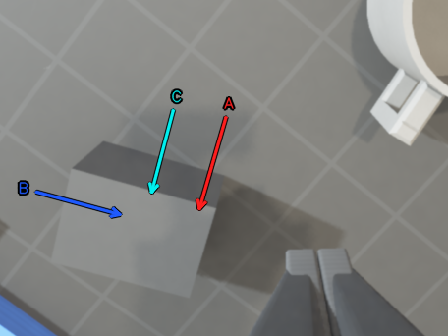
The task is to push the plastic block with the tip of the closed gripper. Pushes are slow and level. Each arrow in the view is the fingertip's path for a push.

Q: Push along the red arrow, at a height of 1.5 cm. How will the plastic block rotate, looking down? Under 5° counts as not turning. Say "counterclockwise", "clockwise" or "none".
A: clockwise
